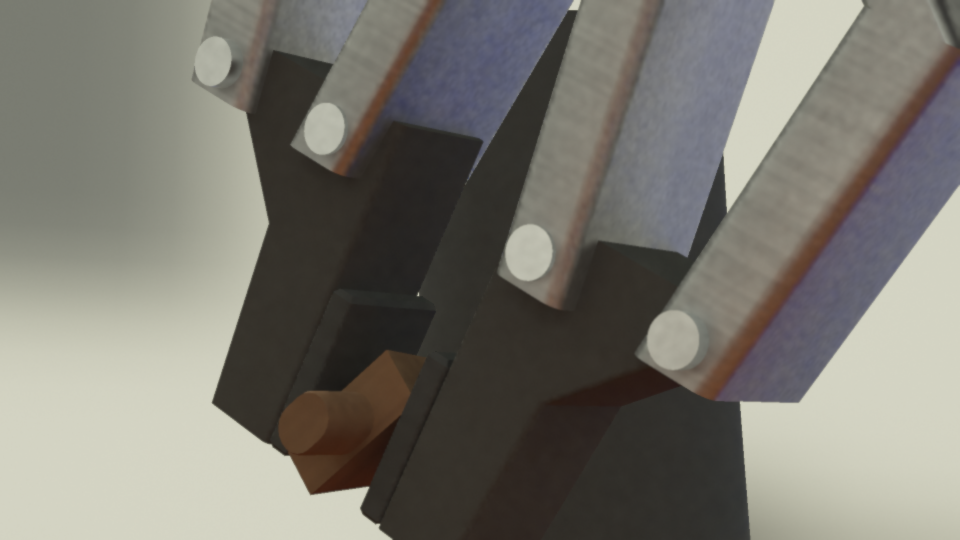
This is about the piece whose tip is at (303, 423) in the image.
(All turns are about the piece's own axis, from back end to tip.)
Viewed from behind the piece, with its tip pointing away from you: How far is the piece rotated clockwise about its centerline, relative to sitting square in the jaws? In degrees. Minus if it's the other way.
-25.9
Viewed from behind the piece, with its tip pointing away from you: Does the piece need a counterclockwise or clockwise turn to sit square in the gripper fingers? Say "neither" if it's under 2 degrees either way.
clockwise
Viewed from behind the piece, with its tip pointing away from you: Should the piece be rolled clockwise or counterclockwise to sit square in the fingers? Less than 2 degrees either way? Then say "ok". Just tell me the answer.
clockwise
